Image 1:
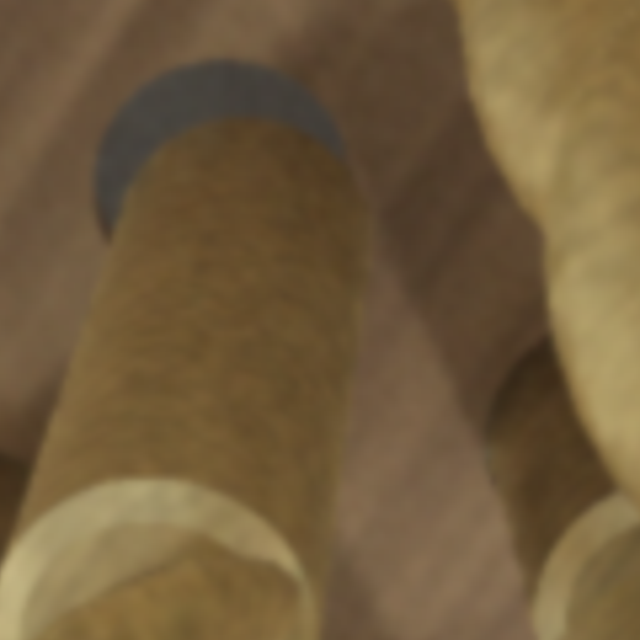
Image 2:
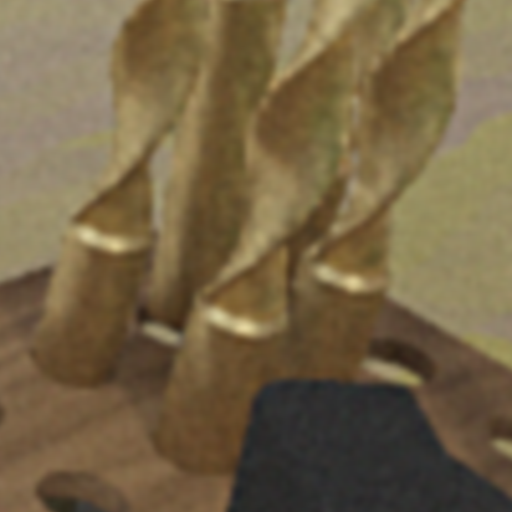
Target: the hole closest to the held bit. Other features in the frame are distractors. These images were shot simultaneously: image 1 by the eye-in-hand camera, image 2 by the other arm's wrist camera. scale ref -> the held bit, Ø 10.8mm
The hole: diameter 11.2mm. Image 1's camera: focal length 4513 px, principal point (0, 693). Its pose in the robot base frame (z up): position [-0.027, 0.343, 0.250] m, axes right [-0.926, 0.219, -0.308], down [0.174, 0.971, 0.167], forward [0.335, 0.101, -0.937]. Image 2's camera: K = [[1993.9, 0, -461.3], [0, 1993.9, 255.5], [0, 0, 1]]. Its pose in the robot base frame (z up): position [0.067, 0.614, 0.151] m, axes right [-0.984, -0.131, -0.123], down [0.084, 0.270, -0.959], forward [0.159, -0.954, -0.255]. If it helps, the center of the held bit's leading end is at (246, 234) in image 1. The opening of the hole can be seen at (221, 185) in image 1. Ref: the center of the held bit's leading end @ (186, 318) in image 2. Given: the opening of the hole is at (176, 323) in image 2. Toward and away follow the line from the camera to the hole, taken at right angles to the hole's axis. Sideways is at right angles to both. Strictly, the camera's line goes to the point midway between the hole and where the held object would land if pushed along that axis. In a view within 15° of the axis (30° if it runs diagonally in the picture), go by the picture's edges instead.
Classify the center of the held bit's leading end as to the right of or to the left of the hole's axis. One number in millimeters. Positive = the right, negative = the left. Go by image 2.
1.1
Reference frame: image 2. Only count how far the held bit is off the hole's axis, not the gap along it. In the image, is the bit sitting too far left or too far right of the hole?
Right
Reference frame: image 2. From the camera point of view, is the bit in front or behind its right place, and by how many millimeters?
In front, 1.5 mm
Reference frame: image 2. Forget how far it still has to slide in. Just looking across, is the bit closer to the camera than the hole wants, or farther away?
closer
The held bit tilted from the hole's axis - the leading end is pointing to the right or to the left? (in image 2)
Right
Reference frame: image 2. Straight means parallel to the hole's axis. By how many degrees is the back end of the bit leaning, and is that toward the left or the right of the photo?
6°, toward the left.
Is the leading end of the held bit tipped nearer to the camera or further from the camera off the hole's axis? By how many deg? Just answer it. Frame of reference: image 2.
0 degrees
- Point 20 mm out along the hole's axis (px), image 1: (238, 323)
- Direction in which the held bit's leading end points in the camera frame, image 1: [0.11, -0.36, 0.92]
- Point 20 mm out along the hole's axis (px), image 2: (214, 198)
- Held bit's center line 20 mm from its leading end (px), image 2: (209, 188)
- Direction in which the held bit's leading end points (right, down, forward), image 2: [0.01, 0.87, 0.49]
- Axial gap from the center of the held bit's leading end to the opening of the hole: 2.0 mm
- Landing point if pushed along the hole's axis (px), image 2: (182, 331)
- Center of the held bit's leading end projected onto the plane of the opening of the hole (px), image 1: (244, 221)
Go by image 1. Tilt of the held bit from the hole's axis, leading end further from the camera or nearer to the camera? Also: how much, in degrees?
Further, 1 degree
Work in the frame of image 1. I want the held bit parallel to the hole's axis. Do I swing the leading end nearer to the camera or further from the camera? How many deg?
Nearer, 1 degree
